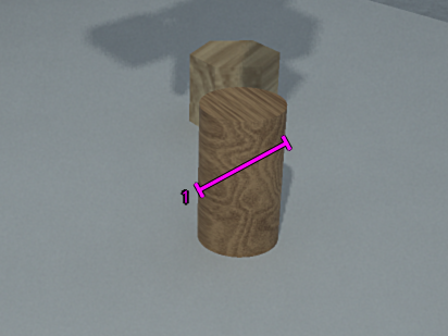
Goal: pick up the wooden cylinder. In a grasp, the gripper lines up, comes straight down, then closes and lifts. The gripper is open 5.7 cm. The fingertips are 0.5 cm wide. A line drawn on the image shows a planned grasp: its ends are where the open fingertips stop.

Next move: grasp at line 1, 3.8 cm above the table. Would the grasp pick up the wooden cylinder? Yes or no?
Yes
